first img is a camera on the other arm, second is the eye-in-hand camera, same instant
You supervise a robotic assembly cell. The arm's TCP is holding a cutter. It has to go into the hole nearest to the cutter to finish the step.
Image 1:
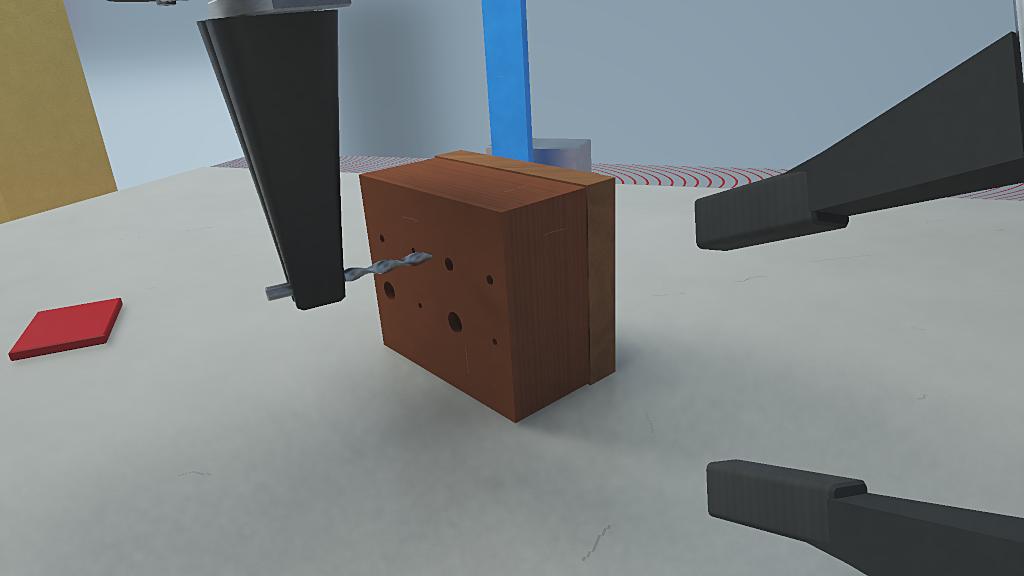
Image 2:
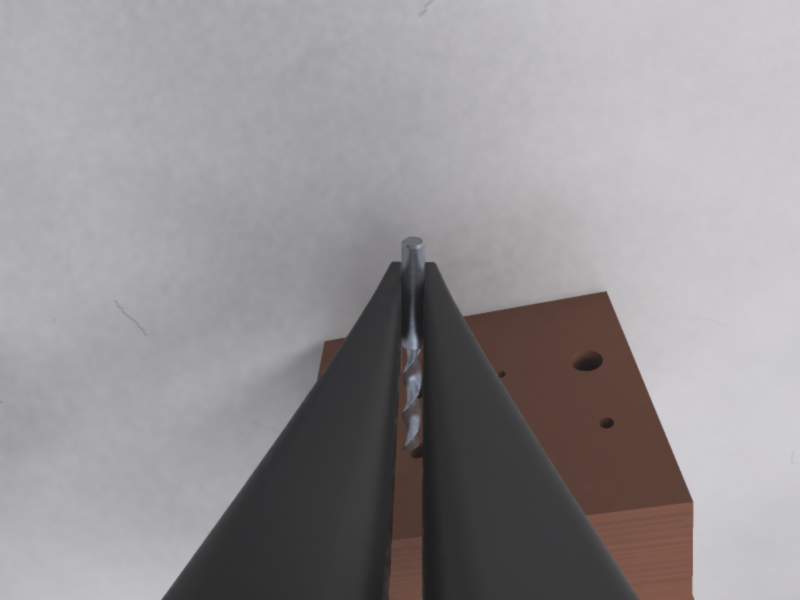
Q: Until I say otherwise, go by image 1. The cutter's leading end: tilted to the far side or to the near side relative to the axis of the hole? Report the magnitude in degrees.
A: near side, 13 degrees
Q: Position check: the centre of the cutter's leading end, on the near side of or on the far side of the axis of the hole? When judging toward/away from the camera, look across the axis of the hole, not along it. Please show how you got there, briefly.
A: Image 1: leading end at [430, 255], hole at [449, 264]
Image 2: leading end at [410, 446], hole at [418, 450]
Let g be the gap along the axis, d the offset away from image 1's camera, and s the offset downward in image 1
s ≈ -4.8 mm
In image 1 it looks 5.1 mm out along the axis: 0.85 g + 0.53 d + 0.01 s = 5.1
In image 2 it looks -1.4 mm across the axis (right is positive): 0.99 d - 0.16 s = -1.4
Solving: g = 7.4 mm, d = -2.2 mm
So: near side
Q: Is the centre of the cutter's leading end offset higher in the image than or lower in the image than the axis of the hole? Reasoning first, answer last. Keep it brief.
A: Leading end at [430, 255], hole at [449, 264]
Gap along the axis ≈ 7.3 mm
Pushed straight in, it lands at [447, 250]
Its miss has a component of 13.8 px toward the top of the picture
Scale that way ≈ 2.9 px/mm
Offset = 13.8 / 2.9 = 4.8 mm
So: higher
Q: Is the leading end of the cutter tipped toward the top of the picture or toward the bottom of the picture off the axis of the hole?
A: down
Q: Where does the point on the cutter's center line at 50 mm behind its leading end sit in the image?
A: [278, 291]
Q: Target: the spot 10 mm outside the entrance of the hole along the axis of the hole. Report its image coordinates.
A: [425, 272]
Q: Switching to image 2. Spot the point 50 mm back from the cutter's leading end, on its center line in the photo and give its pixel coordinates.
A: [413, 258]
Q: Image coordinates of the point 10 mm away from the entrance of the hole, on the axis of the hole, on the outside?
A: [409, 421]
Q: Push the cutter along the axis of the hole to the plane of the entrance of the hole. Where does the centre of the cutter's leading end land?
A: [417, 467]
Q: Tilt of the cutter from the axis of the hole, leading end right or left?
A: left
